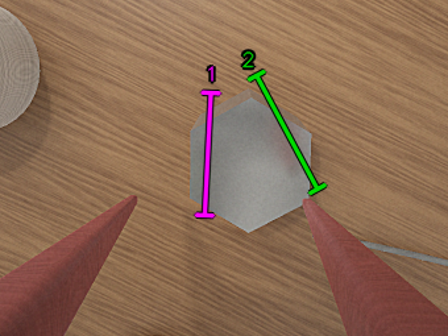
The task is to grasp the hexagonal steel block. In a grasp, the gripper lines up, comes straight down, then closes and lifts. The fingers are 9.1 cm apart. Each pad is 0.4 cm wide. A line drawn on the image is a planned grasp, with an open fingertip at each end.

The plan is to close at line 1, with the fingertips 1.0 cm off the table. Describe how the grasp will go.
It slips out of the fingers as they lift.
